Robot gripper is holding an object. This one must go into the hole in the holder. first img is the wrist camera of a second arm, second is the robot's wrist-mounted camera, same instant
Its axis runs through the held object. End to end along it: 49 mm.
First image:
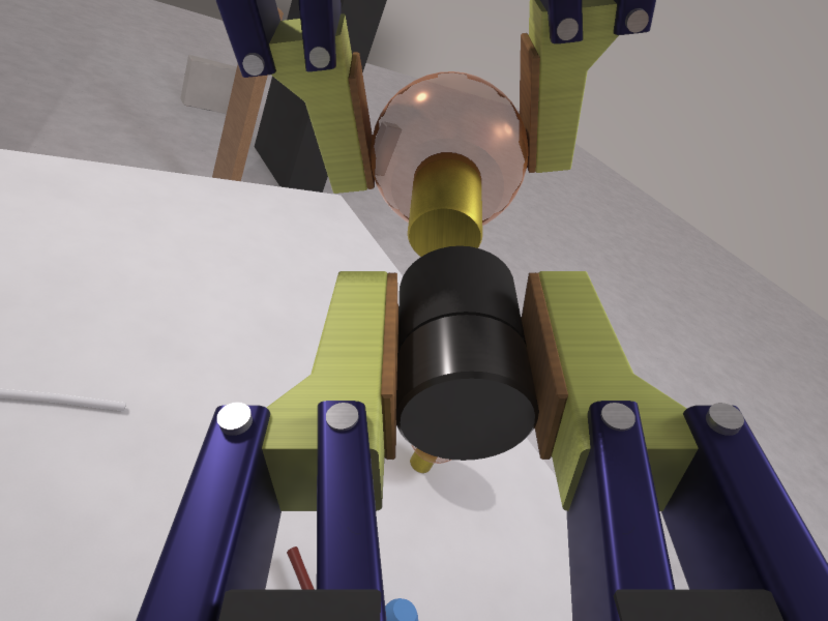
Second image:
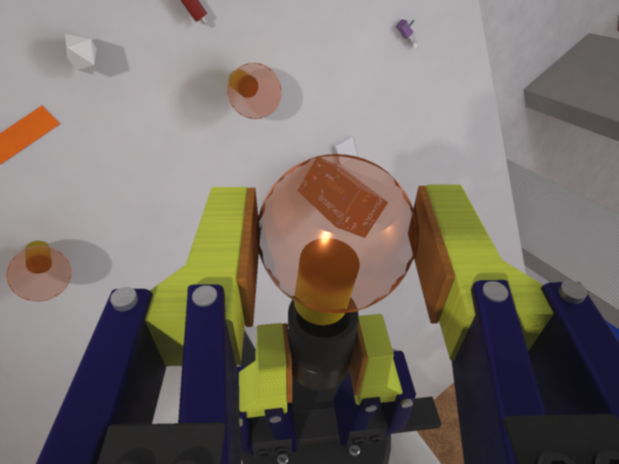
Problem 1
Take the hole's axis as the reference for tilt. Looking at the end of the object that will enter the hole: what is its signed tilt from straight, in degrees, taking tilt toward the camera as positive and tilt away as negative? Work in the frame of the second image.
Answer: -3°
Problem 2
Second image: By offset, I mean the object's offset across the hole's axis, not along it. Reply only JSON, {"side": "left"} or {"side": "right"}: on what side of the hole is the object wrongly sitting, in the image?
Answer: {"side": "left"}
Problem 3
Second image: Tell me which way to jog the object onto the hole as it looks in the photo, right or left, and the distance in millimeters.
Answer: Right, 1 millimeter
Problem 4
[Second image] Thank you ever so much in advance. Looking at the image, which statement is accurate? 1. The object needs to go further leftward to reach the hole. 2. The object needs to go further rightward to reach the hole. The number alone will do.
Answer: 2
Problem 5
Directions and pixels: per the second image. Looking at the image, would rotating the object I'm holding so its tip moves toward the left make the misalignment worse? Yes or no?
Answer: Yes
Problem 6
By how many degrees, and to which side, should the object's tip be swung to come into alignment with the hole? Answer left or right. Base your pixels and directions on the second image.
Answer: 5 degrees, right
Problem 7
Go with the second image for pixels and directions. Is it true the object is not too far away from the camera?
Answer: Yes
